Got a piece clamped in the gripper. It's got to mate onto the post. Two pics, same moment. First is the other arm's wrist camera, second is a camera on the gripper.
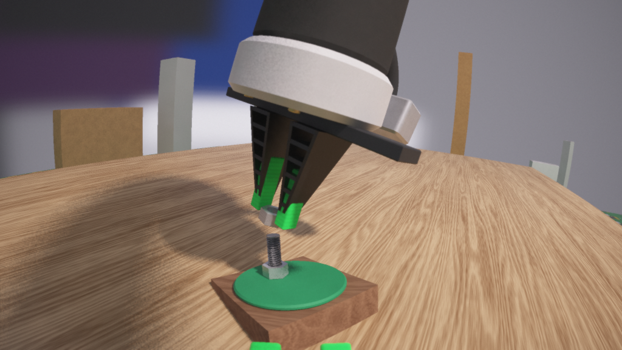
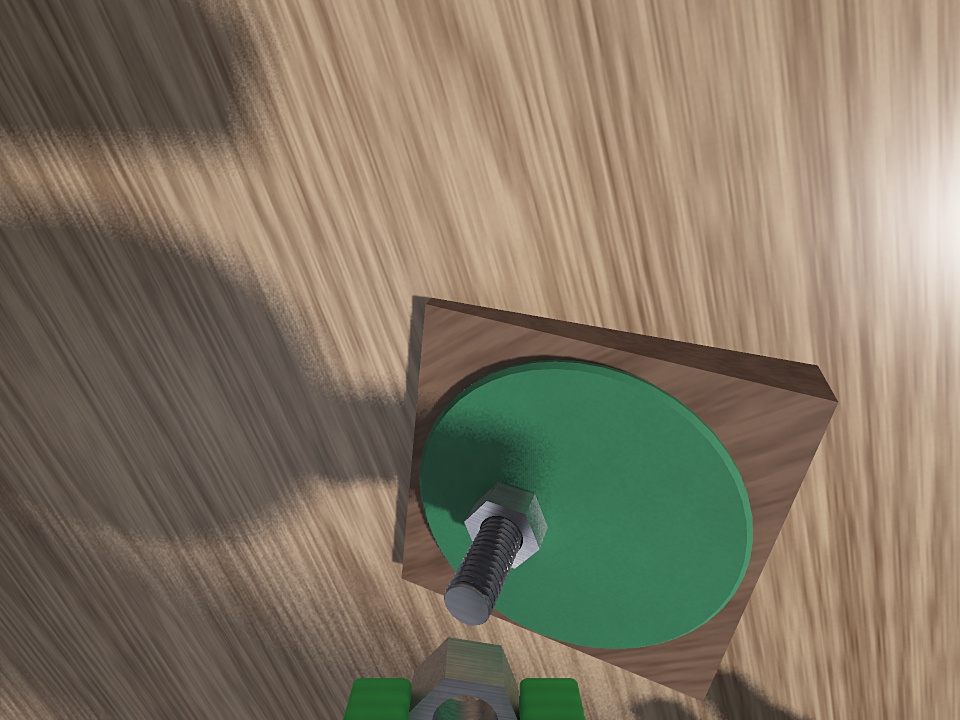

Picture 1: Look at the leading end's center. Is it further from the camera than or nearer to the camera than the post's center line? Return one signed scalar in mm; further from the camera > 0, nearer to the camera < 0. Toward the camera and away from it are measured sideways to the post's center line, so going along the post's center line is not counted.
-4.7
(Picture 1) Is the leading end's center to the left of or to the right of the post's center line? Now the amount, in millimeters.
left, 0.5 mm
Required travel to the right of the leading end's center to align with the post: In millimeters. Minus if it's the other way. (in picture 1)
0.5
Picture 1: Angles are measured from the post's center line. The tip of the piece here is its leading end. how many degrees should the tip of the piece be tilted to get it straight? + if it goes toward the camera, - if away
+12°
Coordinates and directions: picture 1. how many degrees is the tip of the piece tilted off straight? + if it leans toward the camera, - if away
-12°
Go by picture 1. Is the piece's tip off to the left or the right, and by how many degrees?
The left, 17°
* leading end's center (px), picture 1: [271, 221]
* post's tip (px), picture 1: [273, 234]
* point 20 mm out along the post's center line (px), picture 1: [271, 199]
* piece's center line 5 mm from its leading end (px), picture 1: [273, 213]
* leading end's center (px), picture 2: [466, 677]
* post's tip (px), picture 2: [466, 606]
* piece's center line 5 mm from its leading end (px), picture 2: [465, 709]
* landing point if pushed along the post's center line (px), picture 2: [487, 628]
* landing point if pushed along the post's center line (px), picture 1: [272, 237]
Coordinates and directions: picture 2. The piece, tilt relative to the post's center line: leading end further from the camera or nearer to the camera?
further
